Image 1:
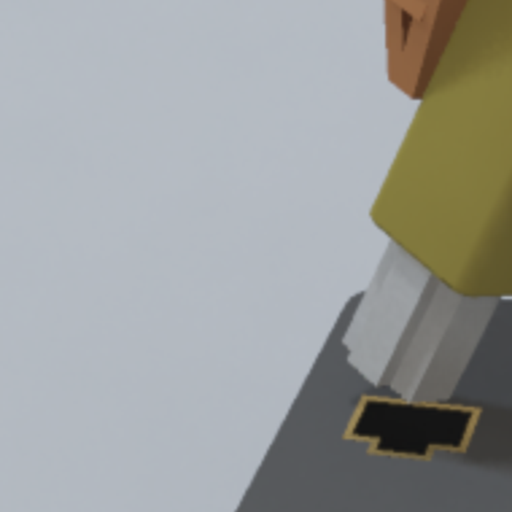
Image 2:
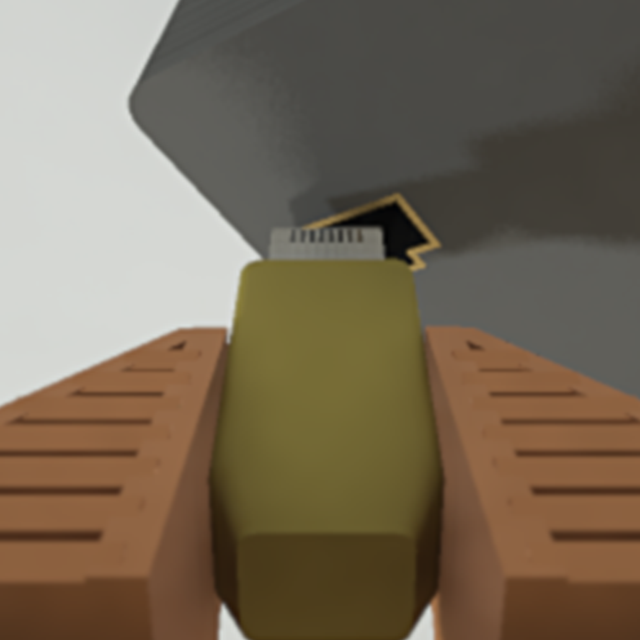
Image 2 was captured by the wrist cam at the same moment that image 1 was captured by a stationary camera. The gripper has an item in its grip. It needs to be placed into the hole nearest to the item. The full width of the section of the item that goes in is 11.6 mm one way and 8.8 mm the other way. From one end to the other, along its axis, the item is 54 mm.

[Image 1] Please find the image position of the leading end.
(394, 372)
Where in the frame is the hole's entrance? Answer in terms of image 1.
(412, 423)
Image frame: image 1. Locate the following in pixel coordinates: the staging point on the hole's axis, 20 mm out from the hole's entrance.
(407, 263)
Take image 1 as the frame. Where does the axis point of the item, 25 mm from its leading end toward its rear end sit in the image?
(490, 175)
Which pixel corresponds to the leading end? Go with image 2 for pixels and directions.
(326, 255)
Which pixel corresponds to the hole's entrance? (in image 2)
(368, 237)
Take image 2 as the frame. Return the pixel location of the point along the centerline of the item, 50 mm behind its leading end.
(326, 554)
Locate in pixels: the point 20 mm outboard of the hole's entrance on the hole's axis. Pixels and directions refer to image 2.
(329, 379)
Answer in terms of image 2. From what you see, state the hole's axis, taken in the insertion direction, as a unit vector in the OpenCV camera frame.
[0.22, -0.75, 0.62]
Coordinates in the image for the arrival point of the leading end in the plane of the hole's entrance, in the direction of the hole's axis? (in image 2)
(335, 226)
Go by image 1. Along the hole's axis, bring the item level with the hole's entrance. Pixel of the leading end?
(396, 406)
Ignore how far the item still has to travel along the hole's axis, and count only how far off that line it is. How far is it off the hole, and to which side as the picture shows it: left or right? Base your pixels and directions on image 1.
2 mm to the left
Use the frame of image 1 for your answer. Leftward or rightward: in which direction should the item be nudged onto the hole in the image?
Rightward
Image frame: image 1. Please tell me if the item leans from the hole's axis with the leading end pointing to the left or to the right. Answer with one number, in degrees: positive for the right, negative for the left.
-26
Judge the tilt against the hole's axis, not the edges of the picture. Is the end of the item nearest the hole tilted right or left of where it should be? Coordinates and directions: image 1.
left
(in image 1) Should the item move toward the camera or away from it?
toward
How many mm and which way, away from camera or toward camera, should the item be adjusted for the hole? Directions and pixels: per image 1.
3 mm toward the camera.
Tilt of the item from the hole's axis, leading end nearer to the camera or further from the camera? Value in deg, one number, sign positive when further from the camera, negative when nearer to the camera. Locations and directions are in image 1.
-6
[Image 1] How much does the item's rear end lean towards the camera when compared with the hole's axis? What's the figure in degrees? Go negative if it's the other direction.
-6
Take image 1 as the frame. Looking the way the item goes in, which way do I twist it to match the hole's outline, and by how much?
Counterclockwise, 33°
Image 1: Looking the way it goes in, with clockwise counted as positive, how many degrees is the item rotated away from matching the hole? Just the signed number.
+33
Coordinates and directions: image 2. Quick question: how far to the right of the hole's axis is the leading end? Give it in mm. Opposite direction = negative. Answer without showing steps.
-4
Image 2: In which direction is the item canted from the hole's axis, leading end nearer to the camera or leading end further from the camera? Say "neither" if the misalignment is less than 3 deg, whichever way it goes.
Further
